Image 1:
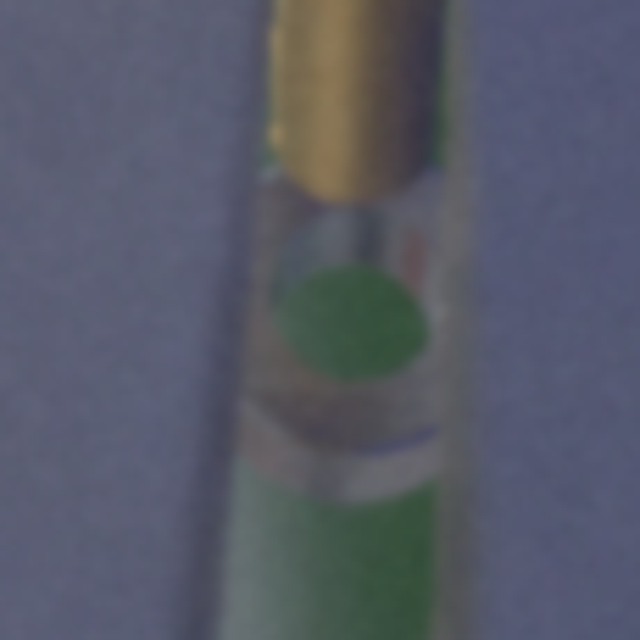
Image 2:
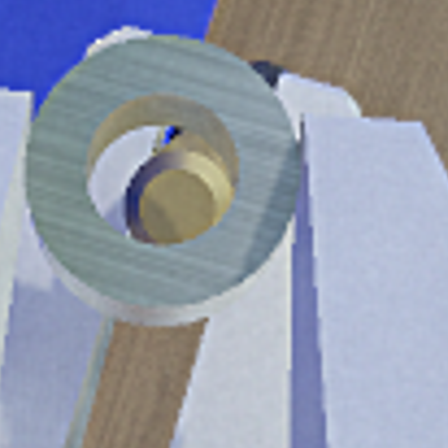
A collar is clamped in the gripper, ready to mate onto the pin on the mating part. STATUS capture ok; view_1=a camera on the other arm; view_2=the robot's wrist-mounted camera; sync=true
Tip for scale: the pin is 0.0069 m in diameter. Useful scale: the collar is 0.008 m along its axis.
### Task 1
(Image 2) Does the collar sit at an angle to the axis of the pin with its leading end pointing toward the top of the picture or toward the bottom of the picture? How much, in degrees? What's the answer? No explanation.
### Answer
17 deg down

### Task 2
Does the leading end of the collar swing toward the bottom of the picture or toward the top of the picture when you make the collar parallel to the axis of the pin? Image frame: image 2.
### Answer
Up

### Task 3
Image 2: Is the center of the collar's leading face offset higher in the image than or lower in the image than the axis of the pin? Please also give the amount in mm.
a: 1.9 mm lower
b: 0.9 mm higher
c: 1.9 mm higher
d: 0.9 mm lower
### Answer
c

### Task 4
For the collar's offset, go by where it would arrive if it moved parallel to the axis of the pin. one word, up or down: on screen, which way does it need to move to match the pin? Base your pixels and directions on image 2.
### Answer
down

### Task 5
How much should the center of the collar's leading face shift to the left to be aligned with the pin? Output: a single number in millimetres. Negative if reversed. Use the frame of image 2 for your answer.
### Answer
0.1

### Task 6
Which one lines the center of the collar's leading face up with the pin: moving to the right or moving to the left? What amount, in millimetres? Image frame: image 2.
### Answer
0.1 mm left
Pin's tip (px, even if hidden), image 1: (353, 154)
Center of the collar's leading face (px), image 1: (356, 293)
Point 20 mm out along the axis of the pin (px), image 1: (338, 433)
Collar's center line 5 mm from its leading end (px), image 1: (352, 328)
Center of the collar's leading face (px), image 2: (160, 196)
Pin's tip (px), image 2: (177, 208)
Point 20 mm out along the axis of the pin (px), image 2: (144, 249)
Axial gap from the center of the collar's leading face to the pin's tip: 11.9 mm
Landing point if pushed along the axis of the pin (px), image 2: (178, 176)
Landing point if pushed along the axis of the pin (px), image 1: (366, 120)

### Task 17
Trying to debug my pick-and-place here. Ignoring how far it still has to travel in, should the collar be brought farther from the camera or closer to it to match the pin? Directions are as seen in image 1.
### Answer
Closer

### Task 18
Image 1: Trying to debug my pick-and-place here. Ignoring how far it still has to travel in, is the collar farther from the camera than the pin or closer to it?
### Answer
Farther

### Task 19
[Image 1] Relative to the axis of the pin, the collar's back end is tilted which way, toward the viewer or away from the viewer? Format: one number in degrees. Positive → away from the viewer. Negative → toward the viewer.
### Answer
18
